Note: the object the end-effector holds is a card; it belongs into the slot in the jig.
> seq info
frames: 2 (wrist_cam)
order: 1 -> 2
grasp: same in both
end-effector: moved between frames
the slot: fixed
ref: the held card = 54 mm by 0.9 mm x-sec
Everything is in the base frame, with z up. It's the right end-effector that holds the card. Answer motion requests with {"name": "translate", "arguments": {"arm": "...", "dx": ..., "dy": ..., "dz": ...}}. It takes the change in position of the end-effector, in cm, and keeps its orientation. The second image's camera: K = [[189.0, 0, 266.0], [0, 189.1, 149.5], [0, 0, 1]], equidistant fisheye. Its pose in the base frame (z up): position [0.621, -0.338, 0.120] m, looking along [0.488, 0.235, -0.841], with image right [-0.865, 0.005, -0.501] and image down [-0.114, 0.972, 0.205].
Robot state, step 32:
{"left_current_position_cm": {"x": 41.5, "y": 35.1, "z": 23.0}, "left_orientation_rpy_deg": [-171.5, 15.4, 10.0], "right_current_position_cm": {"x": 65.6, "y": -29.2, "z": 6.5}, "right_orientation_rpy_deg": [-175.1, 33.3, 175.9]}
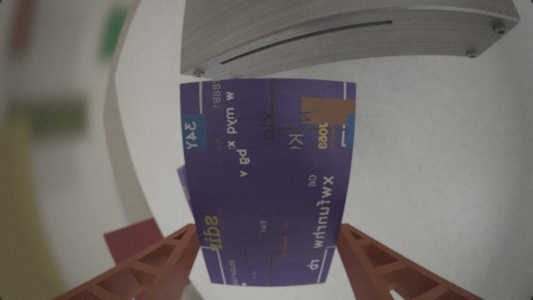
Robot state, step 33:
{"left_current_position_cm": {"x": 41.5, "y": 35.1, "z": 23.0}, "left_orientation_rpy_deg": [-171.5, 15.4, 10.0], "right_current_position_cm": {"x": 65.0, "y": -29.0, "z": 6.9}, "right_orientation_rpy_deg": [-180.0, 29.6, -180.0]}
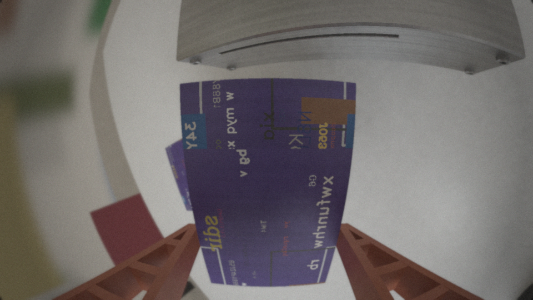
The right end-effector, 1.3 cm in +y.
{"name": "translate", "arguments": {"arm": "right", "dx": 0.0, "dy": 1.3, "dz": 0.0}}

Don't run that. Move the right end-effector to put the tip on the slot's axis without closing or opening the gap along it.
{"name": "translate", "arguments": {"arm": "right", "dx": -0.8, "dy": 0.0, "dz": 0.0}}
